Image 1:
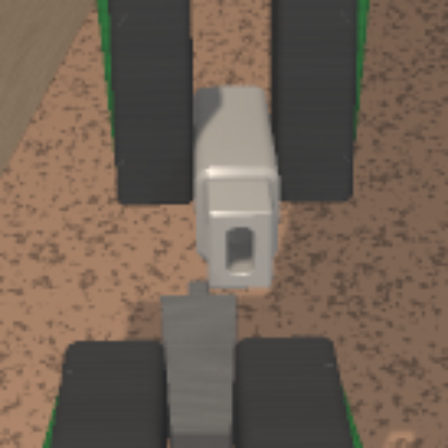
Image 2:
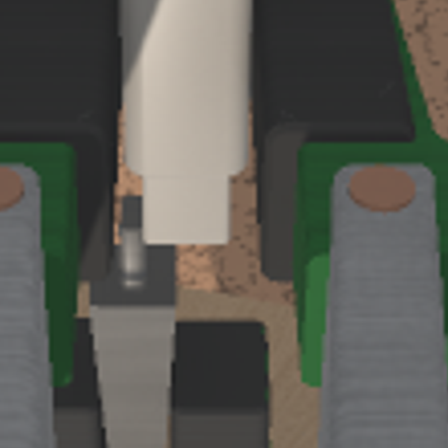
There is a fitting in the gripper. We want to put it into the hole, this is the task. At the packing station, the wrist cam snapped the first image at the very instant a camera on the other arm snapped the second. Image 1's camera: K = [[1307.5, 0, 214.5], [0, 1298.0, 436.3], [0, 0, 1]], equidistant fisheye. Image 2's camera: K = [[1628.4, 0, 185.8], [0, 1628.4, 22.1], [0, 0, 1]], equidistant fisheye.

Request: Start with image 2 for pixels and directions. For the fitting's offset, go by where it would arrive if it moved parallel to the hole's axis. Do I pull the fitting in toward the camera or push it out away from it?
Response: Pull it in toward the camera, 4.4 mm.

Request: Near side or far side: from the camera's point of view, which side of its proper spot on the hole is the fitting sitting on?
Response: Far side

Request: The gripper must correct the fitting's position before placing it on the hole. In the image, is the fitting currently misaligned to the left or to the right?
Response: To the left

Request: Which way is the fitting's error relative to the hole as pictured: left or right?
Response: Left

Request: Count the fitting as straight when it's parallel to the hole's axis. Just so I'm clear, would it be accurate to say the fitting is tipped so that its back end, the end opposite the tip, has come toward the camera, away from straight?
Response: Yes
